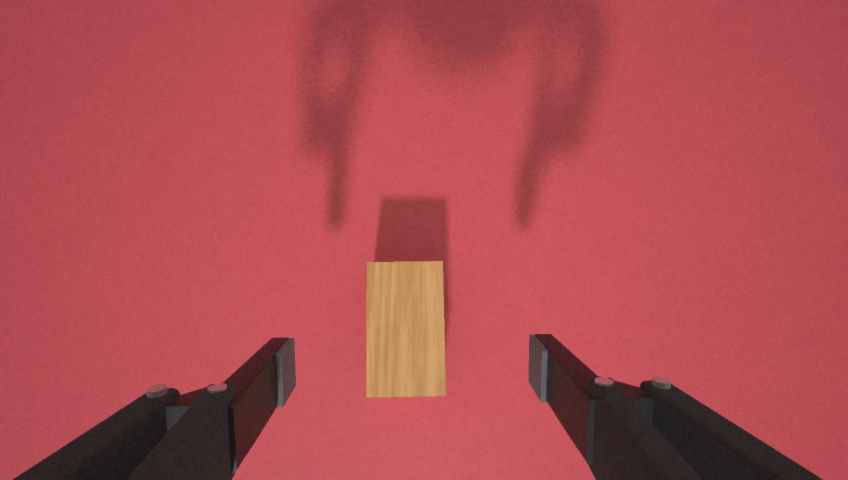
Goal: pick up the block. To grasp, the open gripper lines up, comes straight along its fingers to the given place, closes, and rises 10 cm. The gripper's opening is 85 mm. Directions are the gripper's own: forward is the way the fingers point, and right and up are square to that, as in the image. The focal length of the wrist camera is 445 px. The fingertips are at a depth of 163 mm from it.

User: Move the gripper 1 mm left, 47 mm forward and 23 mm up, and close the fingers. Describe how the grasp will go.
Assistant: It's held firmly, and lifts cleanly.

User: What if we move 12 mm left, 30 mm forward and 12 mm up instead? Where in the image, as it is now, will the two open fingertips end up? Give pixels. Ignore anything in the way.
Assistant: (283, 308) and (482, 305)
